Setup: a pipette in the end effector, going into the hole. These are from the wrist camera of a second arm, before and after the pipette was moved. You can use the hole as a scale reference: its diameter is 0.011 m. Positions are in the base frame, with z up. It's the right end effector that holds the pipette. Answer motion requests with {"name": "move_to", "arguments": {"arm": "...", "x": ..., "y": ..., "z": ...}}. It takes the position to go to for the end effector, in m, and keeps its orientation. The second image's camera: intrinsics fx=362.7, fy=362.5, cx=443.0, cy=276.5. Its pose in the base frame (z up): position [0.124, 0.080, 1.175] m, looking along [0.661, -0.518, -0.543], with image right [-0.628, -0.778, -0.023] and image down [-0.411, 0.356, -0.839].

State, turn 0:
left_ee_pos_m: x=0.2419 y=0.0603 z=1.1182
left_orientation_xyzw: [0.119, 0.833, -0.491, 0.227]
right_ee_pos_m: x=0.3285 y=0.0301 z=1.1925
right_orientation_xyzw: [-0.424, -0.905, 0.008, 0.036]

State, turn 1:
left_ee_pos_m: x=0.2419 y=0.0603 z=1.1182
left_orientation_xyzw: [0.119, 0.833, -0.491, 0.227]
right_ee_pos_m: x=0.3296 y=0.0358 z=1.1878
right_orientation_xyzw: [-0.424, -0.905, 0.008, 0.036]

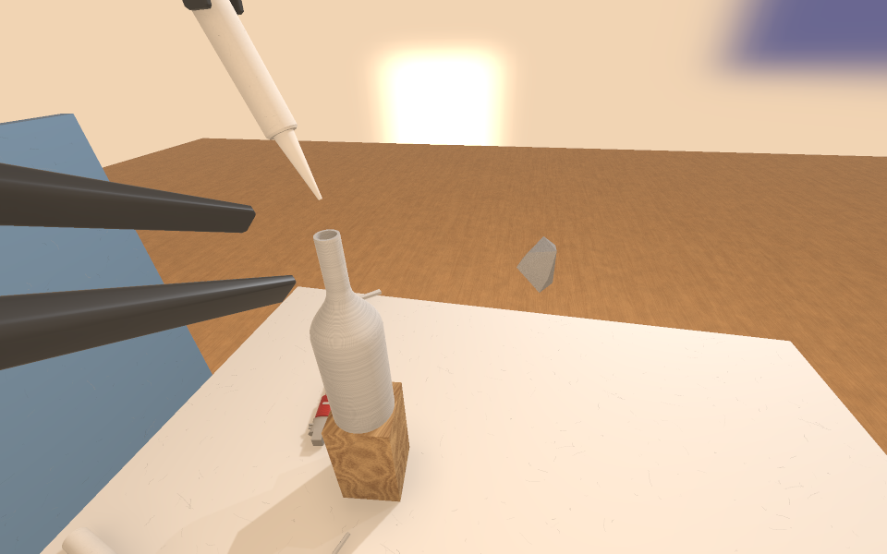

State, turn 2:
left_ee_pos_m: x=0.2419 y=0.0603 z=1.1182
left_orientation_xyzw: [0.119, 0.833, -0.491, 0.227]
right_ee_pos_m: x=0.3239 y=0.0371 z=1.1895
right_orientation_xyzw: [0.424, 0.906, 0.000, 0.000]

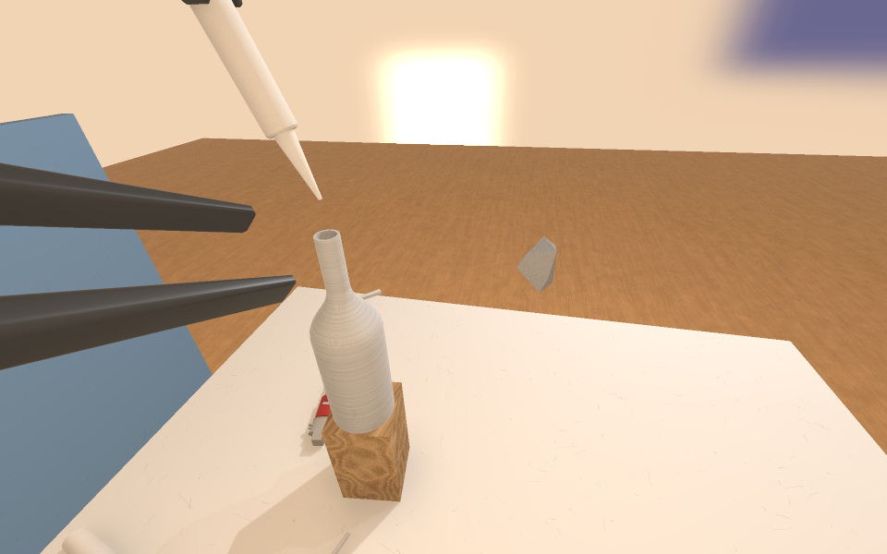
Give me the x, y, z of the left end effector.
x=0.2419 y=0.0603 z=1.1182

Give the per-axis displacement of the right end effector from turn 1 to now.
x=-0.0057 y=0.0013 z=0.0017
